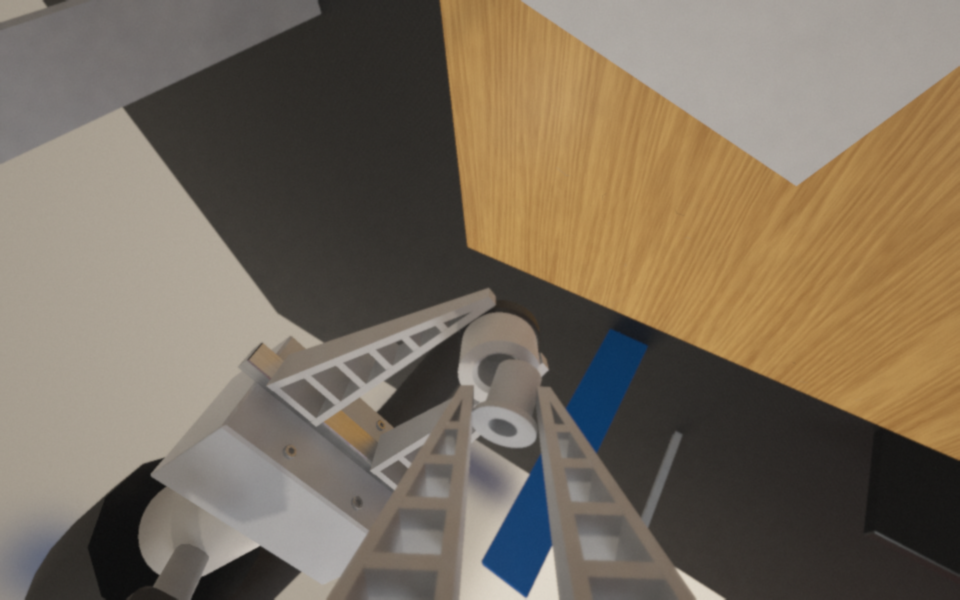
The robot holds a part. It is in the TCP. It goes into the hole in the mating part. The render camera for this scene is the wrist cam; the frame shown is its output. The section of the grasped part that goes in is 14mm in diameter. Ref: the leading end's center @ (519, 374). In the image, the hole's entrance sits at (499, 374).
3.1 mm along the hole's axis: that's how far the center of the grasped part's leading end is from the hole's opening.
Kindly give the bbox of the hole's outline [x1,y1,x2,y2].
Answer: [477, 356, 521, 391]
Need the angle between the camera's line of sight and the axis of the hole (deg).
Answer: 39°
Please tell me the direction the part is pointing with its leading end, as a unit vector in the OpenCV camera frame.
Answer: [0.31, -0.64, 0.71]
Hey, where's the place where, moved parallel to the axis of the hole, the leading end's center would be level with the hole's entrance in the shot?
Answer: (518, 368)
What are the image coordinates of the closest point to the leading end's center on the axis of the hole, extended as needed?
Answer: (499, 381)
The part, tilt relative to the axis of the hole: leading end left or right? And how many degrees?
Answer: Right, 16°
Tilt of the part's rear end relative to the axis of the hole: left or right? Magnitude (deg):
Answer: Left, 16°
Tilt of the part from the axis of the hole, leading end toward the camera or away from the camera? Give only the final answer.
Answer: Toward
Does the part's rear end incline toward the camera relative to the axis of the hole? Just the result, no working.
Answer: No
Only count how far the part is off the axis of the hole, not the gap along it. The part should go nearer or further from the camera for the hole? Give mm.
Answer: Further, 2 mm.
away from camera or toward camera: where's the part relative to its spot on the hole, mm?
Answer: toward camera, 2 mm
